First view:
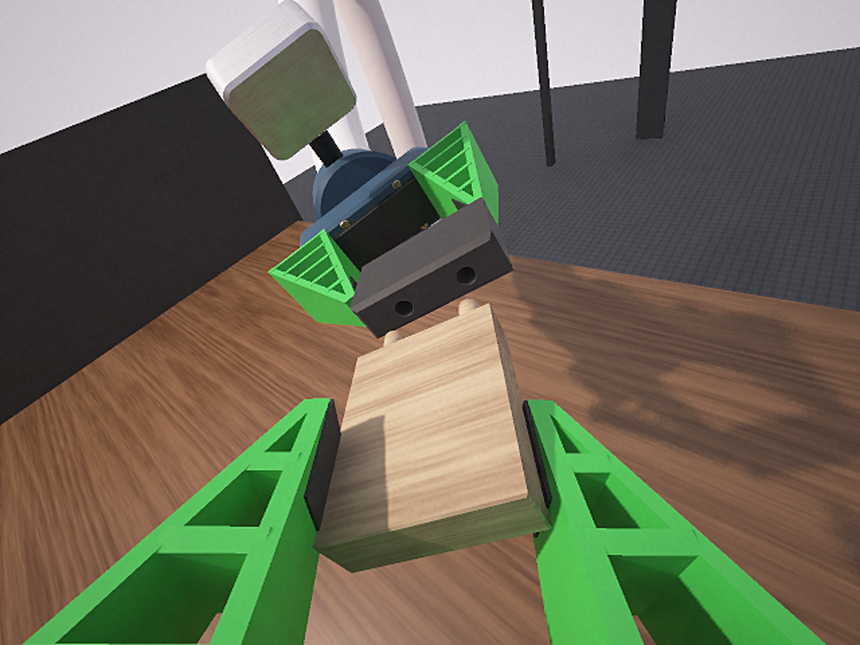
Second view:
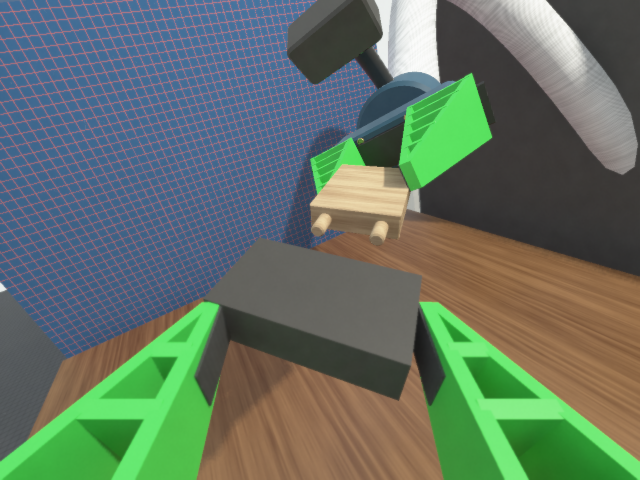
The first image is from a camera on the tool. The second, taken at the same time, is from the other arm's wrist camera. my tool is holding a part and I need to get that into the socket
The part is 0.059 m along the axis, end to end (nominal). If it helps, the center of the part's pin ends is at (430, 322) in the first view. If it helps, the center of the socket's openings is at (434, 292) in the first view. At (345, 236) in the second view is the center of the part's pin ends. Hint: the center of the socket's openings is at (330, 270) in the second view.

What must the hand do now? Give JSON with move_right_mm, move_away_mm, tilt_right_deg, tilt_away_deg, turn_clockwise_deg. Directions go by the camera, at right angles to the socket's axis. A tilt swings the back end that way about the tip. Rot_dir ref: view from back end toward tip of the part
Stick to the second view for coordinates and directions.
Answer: {"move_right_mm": 0.8, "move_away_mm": 2.1, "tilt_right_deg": 0, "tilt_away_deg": 0, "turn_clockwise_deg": -4}
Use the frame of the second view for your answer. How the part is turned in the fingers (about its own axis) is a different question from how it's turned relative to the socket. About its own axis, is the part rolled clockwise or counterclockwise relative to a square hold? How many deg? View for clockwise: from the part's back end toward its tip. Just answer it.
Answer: Counterclockwise, 28°
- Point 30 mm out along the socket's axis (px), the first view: (434, 354)
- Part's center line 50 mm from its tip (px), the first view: (428, 488)
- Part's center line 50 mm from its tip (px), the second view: (372, 183)
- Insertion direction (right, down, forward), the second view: [-0.35, 0.56, -0.75]
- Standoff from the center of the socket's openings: 18.4 mm
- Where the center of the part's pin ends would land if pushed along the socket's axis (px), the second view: (330, 265)
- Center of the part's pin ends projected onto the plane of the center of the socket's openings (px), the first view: (431, 287)
